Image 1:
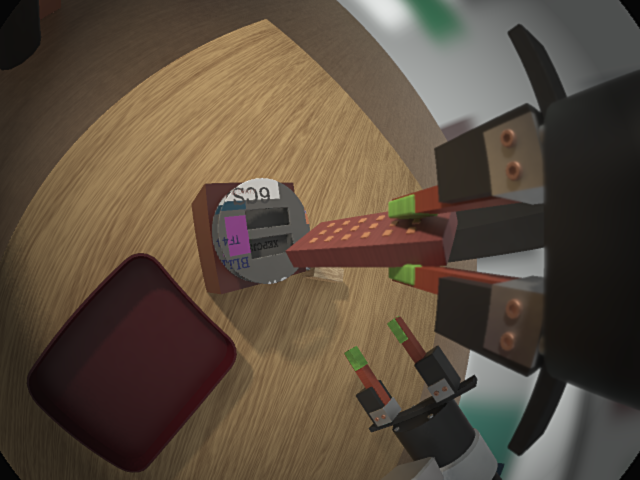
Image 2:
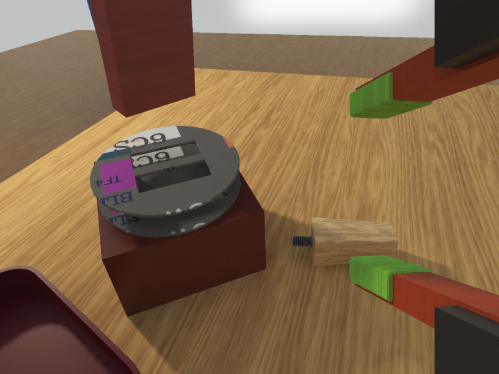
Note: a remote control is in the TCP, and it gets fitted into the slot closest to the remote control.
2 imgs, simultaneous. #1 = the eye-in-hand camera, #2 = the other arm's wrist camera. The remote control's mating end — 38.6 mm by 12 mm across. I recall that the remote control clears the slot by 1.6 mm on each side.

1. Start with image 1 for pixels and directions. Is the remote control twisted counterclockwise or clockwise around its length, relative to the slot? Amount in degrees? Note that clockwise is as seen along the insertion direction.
Counterclockwise, 23 degrees
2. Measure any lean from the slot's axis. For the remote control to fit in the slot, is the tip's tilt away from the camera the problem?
No
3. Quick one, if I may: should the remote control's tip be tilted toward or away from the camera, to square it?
Away
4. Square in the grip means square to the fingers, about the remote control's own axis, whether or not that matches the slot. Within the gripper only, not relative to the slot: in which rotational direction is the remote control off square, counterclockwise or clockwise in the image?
Counterclockwise
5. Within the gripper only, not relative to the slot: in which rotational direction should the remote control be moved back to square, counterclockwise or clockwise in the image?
Clockwise
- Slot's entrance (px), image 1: (273, 245)
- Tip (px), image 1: (307, 243)
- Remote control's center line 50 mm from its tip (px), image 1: (372, 237)
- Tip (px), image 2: (156, 101)
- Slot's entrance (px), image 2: (173, 175)
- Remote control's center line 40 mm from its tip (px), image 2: (145, 11)
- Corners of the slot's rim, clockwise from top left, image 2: (135, 176), (205, 159), (212, 173), (139, 192)
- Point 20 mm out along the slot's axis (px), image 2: (168, 146)
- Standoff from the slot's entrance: 46.7 mm
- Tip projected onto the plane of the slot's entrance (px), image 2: (171, 176)
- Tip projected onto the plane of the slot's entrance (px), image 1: (272, 246)
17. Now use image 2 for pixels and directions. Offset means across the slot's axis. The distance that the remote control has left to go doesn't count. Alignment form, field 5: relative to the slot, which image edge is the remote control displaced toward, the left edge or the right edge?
Left edge
